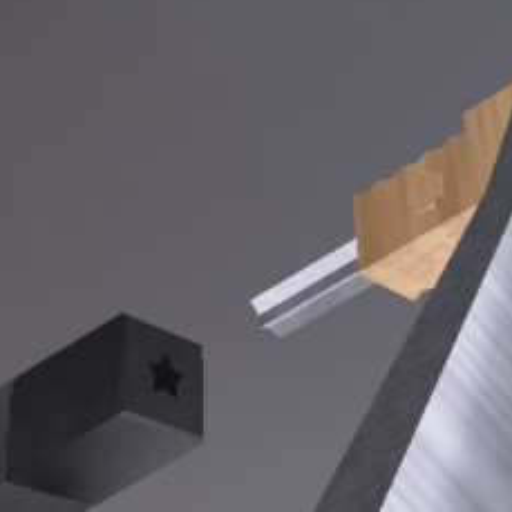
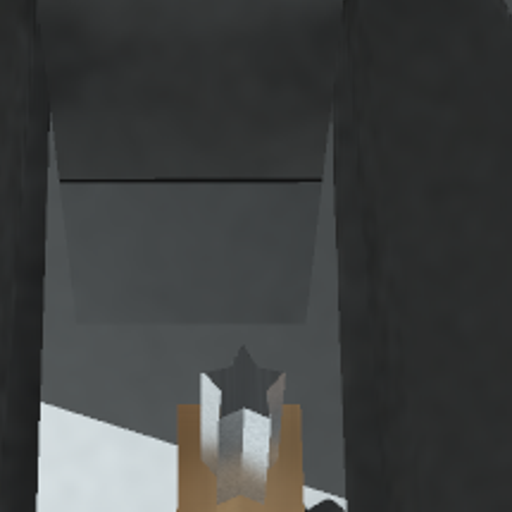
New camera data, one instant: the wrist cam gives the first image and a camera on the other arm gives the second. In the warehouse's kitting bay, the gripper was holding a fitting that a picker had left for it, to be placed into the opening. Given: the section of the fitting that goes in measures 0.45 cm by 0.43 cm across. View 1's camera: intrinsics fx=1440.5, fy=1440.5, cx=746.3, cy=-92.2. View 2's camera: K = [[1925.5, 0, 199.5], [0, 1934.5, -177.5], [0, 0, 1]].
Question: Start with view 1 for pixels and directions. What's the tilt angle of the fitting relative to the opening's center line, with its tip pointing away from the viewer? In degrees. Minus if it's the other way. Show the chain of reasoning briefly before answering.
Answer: Tip at (268, 315)
20 mm back along its center line: (437, 216)
If it were straight, that would be at (438, 215)
The difference has a component of 0.7 px toward the viewer
At about 5.31 px/mm, that's 0.7 / 5.31 = 0.1 mm
Its rear end leans asin(0.1 / 20) = 0° that way
Final answer: 0
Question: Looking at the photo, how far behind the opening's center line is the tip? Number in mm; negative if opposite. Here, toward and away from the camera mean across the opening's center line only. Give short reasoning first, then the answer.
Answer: View 1: tip at (268, 315), opening at (165, 376)
View 2: tip at (243, 385), opening at (190, 219)
Let g be the gap along the axis, d the offset away from view 1's camera, and s the offset downward in view 1
s ≈ -0.1 mm
In view 1 it looks 9.9 mm out along the axis: 0.78 g + 0.62 d = 9.9
In view 2 it looks 8.7 mm out along the axis: 0.43 g - 0.57 d + 0.7 s = 8.7
Solving: g = 15.6 mm, d = -3.6 mm
Final answer: -3.6
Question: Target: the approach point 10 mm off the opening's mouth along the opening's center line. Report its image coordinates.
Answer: (244, 330)
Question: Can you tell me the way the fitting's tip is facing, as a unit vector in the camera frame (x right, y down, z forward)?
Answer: [-0.84, 0.51, 0.20]
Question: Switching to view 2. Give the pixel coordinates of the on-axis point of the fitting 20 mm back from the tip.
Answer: (238, 507)
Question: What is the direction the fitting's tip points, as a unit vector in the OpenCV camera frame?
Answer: [0.00, -0.61, -0.79]
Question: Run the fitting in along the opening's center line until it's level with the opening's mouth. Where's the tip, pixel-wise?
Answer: (250, 263)
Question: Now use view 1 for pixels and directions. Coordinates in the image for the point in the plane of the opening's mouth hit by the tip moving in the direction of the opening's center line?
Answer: (142, 389)
